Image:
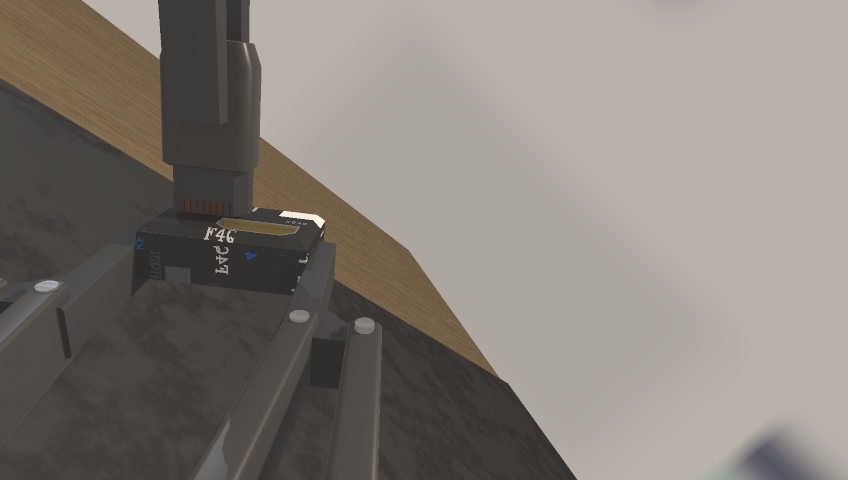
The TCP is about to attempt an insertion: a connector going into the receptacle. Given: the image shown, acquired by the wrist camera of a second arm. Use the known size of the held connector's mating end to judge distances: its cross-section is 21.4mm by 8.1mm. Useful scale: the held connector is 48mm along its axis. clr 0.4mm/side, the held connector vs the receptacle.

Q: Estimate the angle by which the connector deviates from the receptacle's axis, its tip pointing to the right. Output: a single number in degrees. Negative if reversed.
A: 0

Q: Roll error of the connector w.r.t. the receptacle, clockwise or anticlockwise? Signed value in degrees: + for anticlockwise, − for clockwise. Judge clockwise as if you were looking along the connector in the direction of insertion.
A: +1

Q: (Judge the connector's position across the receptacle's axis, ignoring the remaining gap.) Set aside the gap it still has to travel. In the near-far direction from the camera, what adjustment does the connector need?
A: Move it nearer the camera.

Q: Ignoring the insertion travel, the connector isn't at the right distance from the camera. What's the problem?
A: It's too far from the camera.

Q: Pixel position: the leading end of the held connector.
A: [211, 210]

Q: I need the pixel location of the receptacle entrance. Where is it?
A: [256, 227]

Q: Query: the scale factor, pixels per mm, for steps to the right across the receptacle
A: 3.6

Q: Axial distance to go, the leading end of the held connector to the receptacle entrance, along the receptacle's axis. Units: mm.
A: 1.9 mm

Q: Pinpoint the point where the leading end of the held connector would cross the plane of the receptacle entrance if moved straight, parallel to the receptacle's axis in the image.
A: [211, 216]

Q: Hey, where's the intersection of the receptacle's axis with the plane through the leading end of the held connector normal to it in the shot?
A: [257, 220]

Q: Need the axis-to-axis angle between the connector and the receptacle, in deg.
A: 0 deg
